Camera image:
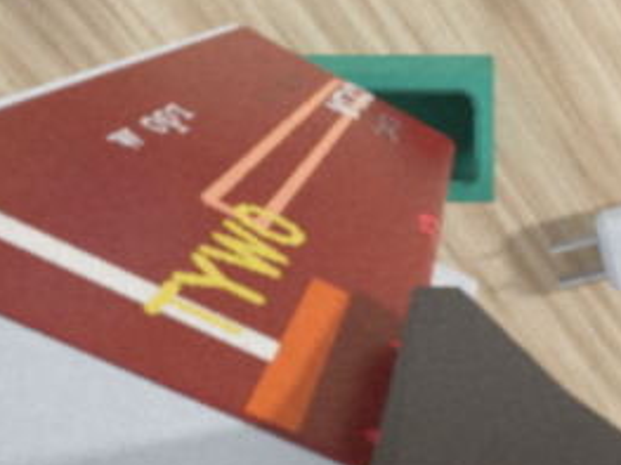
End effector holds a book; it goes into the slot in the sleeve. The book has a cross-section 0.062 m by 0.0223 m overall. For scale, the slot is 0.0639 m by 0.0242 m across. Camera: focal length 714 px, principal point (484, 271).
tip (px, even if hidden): (333, 121)
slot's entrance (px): (355, 140)
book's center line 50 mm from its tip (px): (282, 180)
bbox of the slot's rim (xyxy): [229, 94, 474, 183]
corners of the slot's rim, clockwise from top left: (229, 94), (473, 94), (474, 183), (242, 183)
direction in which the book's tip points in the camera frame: [0.01, -0.42, 0.91]
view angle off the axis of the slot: 17°
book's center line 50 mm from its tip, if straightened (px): (283, 177)
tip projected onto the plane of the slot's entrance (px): (336, 118)

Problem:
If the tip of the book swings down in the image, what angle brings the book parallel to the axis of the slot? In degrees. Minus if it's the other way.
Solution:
1

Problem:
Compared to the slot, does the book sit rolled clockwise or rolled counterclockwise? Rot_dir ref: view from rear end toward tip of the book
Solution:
clockwise

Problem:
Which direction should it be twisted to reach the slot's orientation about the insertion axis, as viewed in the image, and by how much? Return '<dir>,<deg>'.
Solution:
counterclockwise,30

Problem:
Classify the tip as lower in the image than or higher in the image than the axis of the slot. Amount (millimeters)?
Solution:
higher, 5.9 mm

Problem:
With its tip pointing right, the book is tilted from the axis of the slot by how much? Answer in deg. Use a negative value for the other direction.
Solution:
0

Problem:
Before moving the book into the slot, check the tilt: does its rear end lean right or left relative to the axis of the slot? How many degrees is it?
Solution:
0°

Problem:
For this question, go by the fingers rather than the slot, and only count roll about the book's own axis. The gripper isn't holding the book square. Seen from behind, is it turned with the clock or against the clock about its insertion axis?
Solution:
It's turned with the clock.

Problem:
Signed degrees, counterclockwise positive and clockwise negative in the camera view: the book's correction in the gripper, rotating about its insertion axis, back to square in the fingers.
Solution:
30°
